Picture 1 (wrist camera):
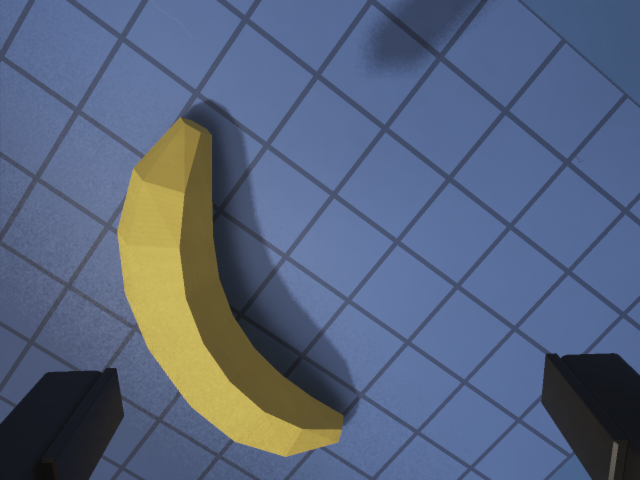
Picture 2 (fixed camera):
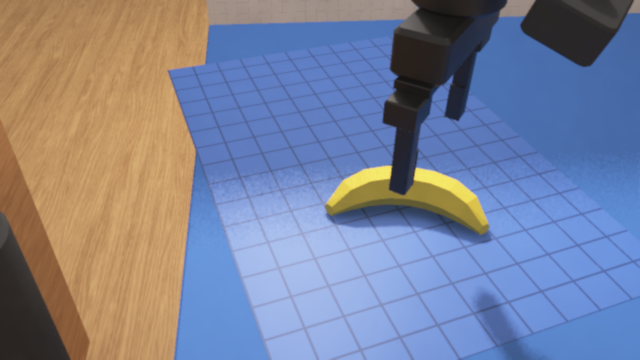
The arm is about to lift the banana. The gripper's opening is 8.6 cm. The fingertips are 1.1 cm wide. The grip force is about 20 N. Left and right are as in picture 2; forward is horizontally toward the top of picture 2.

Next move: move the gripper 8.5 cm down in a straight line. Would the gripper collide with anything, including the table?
Yes.
